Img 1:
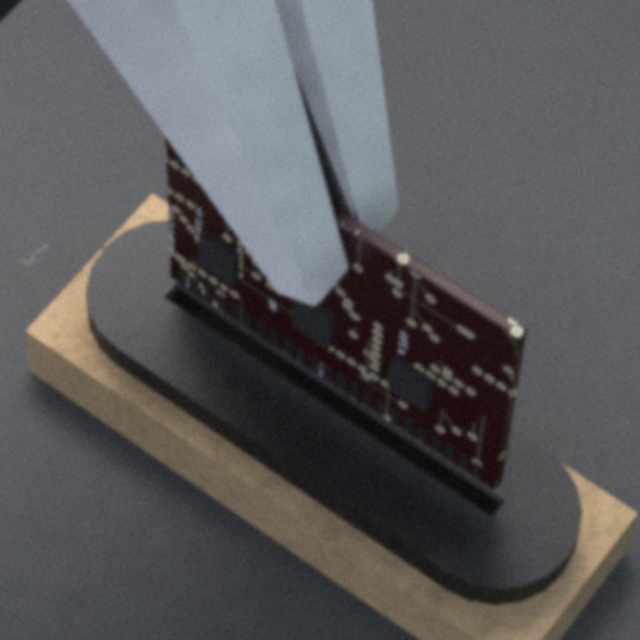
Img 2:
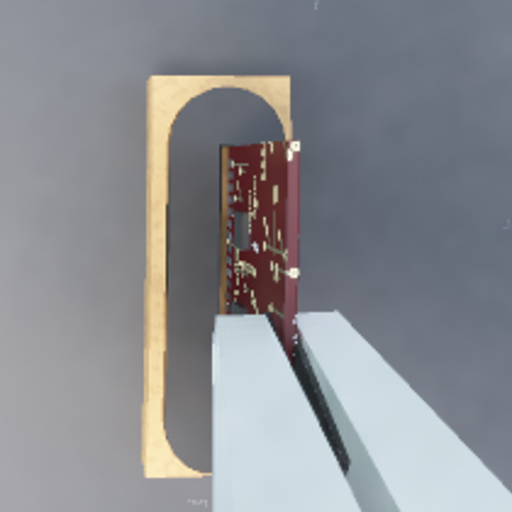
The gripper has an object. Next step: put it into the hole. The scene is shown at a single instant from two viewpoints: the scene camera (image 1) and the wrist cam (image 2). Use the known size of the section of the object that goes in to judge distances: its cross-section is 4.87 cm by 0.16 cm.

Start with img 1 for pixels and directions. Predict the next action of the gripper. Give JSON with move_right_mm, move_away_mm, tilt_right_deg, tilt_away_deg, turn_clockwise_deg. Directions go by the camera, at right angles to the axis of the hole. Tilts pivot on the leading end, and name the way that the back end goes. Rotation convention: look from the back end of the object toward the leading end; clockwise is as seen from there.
{"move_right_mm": 0.0, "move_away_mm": -0.1, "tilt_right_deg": 1, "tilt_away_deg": 0, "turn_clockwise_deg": 0}
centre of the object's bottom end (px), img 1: (333,378)
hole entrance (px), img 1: (331,397)
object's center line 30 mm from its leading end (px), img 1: (340,250)
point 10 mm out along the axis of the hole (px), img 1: (335,357)
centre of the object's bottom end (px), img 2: (230,291)
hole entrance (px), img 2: (225,287)
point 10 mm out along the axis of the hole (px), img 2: (237,296)
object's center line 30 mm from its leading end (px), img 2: (275,329)
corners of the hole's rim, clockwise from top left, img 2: (222,147), (232,147), (226,419), (216,419)
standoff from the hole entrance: 4.7 mm
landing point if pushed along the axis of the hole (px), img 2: (225,287)
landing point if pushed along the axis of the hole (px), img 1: (331,396)
